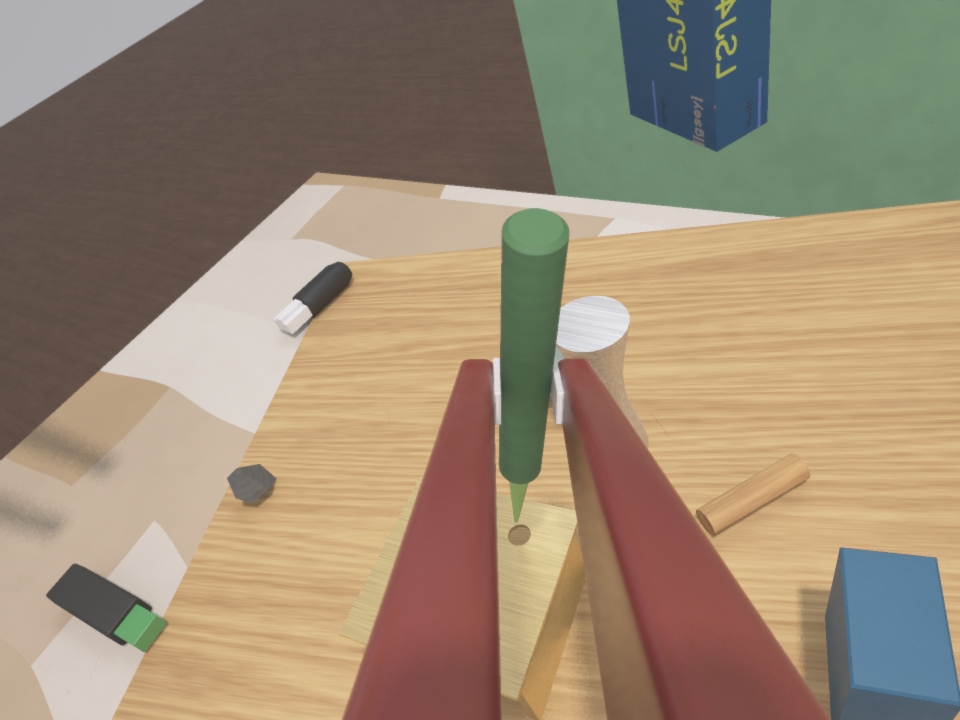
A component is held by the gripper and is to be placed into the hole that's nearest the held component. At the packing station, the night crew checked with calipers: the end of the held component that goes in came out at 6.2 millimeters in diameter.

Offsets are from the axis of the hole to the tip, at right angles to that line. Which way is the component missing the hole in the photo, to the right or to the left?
It's missing it to the right.

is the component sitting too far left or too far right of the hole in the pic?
too far right

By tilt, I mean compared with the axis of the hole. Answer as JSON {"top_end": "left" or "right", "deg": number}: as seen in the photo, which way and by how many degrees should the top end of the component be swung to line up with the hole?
{"top_end": "left", "deg": 11}

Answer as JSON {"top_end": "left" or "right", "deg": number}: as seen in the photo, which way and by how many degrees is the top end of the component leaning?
{"top_end": "right", "deg": 11}

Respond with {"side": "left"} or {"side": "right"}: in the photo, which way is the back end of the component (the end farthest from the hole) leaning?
{"side": "right"}

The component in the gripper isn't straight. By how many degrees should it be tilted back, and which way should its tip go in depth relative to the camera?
12°, tip toward the camera

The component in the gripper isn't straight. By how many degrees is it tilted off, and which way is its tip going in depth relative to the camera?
12°, tip away from the camera

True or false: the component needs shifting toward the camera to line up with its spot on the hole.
True

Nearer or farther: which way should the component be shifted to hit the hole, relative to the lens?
Nearer
